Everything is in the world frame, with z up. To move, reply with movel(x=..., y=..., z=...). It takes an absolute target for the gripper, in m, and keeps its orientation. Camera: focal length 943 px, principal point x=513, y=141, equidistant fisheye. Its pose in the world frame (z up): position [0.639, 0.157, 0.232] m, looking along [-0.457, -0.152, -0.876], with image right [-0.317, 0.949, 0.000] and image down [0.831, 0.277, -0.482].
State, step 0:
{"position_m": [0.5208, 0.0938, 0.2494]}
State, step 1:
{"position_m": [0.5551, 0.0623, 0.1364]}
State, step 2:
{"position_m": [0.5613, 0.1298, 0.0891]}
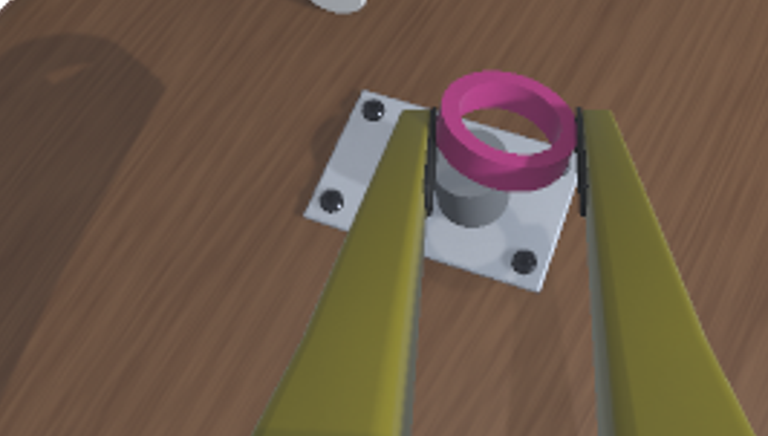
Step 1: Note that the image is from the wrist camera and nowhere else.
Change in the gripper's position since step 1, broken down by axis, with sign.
[0.0062, 0.0675, -0.0473]

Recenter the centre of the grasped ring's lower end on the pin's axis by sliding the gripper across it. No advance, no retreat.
movel(x=0.5459, y=0.1165, z=0.0891)
